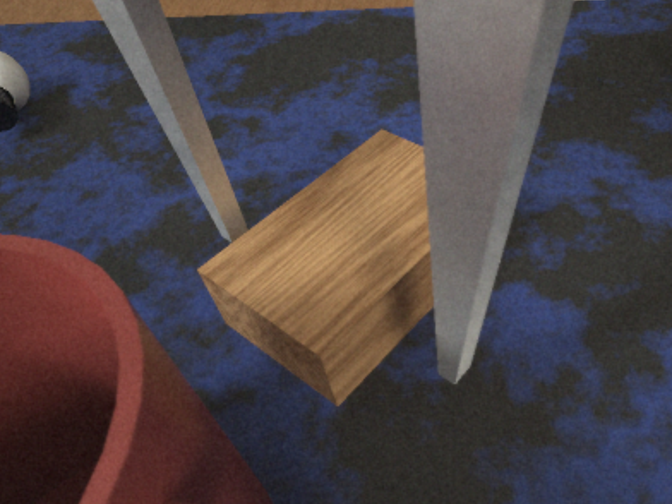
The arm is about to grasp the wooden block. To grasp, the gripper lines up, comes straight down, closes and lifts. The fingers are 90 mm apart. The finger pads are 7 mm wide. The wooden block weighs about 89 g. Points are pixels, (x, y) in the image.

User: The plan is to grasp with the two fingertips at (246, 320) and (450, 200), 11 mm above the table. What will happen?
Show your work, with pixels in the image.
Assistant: Way in: a finger hits the wooden block at (233, 290).
Answer: A finger hits the wooden block on the way in.
